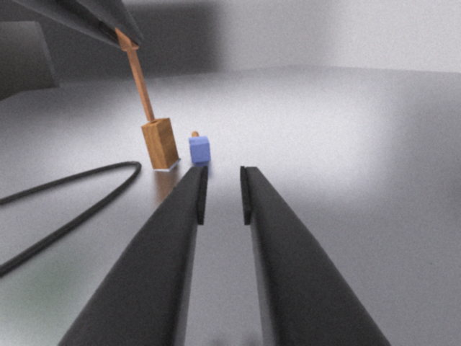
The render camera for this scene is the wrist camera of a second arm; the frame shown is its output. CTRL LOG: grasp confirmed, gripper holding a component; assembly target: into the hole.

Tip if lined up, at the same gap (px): (153, 120)
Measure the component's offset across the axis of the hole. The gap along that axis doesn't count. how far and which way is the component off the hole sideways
2 mm left
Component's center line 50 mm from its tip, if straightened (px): (135, 60)
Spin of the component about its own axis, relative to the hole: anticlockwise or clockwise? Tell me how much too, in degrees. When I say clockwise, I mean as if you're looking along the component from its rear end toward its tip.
Unclear from this view: probably between 50.0 degrees clockwise and 8.0 degrees anticlockwise. I'd look again from closer, or from another side.
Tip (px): (151, 120)
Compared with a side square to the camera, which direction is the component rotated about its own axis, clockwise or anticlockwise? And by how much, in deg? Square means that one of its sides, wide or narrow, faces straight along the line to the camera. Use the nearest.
Unclear from this view: somewhere between 45.0 degrees clockwise and 12.0 degrees anticlockwise. A closer look or another angle would help.
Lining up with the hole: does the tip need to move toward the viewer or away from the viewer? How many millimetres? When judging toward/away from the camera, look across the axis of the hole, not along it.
Can't tell exactly from this view: somewhere between 7 mm toward and 12 mm away. I'd look again from closer, or from another side.
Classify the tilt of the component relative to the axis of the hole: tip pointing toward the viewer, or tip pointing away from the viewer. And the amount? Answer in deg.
Toward, 2.7 degrees
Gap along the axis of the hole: 1 mm
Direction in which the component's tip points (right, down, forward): [0.18, 0.91, 0.36]
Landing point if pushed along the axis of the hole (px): (151, 121)
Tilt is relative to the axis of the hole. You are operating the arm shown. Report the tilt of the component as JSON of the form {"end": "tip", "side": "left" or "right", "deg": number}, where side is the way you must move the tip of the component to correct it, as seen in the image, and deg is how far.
{"end": "tip", "side": "left", "deg": 1.6}
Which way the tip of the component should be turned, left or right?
It should be turned to the left.
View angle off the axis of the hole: 79.1 degrees
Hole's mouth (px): (154, 122)
